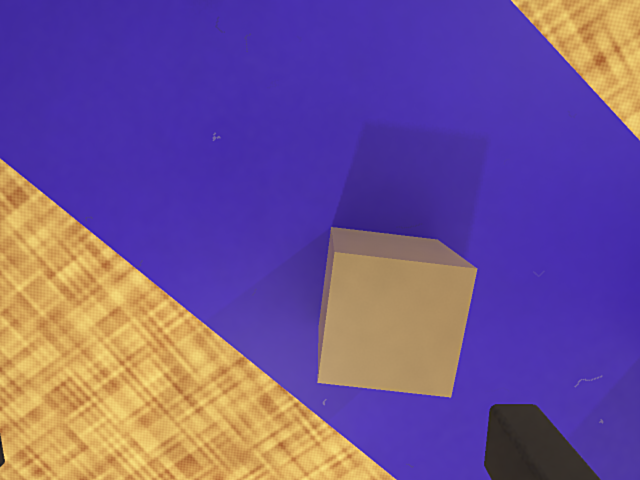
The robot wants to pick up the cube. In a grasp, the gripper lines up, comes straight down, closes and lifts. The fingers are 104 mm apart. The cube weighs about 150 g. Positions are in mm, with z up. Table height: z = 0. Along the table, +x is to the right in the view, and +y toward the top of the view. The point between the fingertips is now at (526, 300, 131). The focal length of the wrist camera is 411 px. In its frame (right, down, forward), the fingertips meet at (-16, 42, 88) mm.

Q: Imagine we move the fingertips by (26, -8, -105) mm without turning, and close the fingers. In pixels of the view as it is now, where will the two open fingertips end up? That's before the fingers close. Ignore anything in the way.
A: (230, 299) and (452, 300)

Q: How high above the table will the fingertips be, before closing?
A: 25 mm

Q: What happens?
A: It's held firmly, and lifts cleanly.

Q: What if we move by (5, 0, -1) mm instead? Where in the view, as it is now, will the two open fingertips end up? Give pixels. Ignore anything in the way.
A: (27, 430) and (508, 434)

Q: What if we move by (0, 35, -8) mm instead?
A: (4, 263) and (484, 267)
